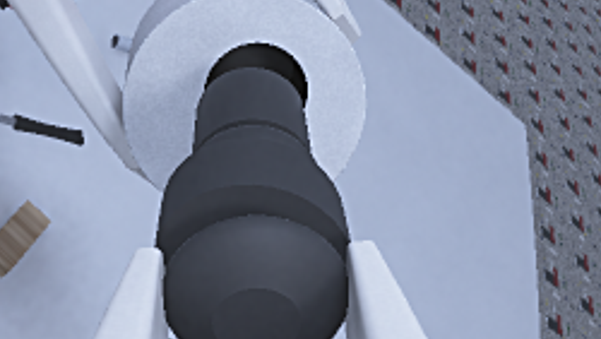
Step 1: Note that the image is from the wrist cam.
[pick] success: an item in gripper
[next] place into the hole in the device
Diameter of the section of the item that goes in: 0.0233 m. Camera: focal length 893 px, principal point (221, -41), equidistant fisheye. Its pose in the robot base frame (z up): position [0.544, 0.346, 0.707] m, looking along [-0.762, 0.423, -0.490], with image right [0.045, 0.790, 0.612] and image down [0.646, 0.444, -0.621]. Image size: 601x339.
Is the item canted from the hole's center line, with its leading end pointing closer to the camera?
Yes
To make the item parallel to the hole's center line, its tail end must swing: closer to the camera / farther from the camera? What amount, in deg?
Closer, 5°
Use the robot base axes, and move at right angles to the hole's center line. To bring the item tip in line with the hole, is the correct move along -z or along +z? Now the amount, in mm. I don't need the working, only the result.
+z, 2 mm
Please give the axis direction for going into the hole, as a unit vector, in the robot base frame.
[-0.84, 0.31, -0.44]
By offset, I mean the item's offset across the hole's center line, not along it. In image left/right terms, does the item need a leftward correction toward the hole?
No
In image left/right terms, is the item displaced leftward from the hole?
Yes
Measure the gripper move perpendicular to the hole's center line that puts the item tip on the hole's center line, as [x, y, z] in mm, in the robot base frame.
[-0.7, 1.4, 2.4]
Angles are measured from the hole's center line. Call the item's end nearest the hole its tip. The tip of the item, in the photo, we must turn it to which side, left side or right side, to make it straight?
left
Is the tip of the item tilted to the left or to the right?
The tip is tilted to the right.
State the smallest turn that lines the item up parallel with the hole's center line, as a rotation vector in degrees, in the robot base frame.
[-2, -8, -1]
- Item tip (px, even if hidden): (250, 115)
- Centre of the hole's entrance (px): (256, 93)
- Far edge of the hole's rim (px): (271, 139)
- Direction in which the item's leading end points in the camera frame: [0.02, -0.25, 0.97]
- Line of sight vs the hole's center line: 17°
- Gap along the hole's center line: 12 mm
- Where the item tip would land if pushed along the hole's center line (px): (245, 99)
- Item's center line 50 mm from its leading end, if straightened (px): (279, 209)
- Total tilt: 8°
